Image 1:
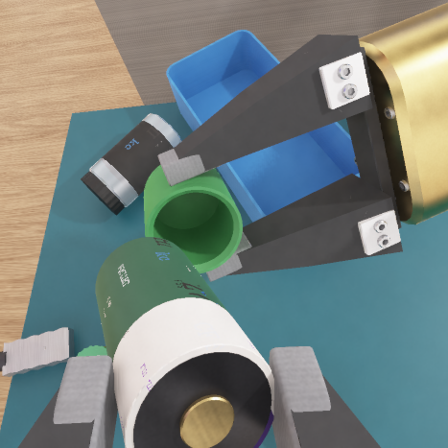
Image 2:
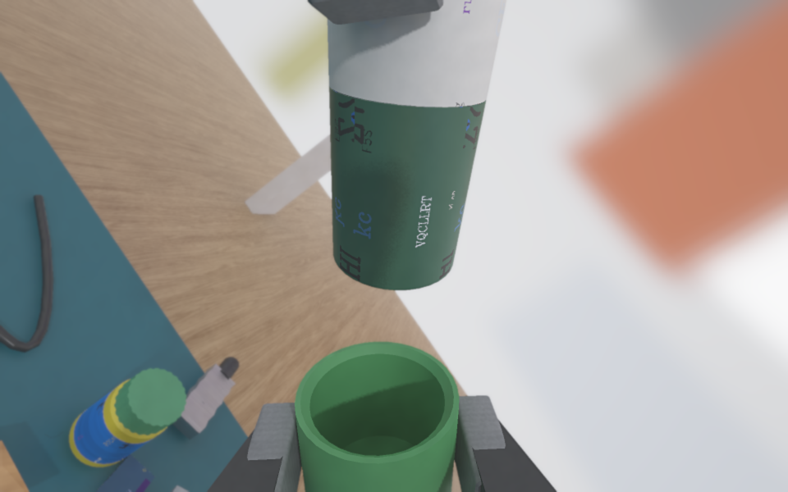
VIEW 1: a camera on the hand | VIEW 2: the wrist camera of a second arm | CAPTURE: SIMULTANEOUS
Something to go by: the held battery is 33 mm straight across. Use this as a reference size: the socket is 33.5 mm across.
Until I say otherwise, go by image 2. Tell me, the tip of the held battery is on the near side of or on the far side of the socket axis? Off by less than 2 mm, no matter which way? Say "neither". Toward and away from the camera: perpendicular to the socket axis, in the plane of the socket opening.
far side
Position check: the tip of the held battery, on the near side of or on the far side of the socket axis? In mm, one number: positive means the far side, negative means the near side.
20.4
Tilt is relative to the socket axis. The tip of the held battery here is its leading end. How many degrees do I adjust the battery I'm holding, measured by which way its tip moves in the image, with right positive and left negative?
3.7°
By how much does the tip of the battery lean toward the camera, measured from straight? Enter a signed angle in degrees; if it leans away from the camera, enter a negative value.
-12.8°
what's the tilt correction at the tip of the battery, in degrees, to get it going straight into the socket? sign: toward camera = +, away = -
+12.8°
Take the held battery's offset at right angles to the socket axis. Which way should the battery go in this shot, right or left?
It should go left.
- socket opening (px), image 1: (194, 232)
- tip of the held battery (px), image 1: (145, 282)
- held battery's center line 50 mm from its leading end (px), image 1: (189, 382)
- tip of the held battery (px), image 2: (393, 252)
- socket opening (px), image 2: (377, 389)
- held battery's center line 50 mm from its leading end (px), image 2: (411, 45)
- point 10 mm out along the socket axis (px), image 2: (377, 356)
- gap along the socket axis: 28.7 mm
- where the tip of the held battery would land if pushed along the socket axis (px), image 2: (393, 340)
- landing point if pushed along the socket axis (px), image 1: (143, 240)
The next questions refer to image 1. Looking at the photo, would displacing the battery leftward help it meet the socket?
No
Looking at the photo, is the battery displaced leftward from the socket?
Yes
